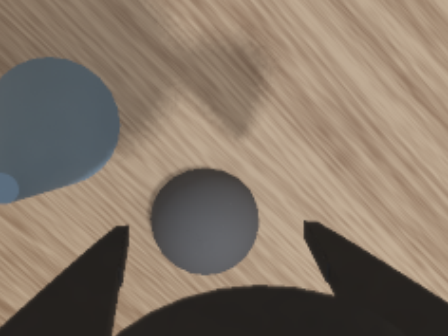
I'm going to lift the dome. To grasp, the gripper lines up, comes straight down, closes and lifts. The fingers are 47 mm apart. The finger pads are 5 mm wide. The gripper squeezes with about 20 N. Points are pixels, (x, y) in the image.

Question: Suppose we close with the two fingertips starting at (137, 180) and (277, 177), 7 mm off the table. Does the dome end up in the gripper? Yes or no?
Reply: No
